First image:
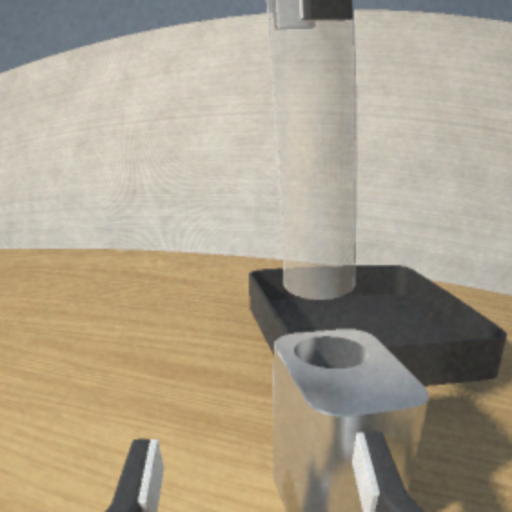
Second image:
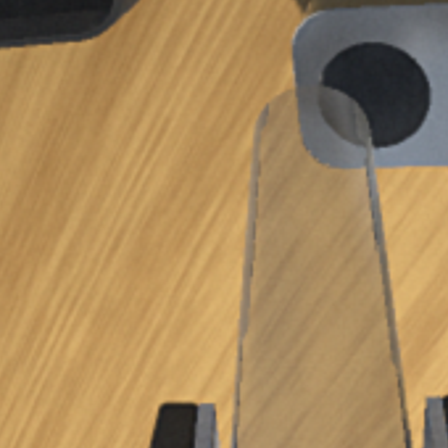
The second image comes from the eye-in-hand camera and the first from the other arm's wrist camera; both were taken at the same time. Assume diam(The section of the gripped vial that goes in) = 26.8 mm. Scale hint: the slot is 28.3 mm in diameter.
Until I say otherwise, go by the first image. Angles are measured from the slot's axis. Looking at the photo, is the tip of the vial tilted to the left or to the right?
To the right.

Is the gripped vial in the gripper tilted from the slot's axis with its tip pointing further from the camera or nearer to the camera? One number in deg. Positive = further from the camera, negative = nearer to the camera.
9

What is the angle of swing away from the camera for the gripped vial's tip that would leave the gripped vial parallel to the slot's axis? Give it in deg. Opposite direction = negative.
-9

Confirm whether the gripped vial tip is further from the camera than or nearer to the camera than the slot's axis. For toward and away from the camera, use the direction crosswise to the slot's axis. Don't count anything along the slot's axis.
further

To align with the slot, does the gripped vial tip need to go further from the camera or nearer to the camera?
nearer

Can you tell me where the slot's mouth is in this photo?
(331, 351)

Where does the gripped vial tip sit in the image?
(319, 285)

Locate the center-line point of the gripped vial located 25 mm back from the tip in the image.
(318, 223)

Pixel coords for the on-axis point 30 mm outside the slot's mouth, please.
(336, 275)

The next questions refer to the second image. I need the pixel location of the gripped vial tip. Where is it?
(311, 136)

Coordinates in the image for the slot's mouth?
(373, 96)

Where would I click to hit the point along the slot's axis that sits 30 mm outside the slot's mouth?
(364, 141)

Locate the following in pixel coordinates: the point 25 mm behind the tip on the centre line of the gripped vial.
(313, 190)

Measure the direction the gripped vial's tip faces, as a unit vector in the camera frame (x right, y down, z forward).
[-0.02, -0.64, 0.77]

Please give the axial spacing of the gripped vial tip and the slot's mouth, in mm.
22.2

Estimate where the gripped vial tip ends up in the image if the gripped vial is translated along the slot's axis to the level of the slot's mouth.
(322, 103)

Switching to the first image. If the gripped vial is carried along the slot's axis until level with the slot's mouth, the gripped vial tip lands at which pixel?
(317, 338)
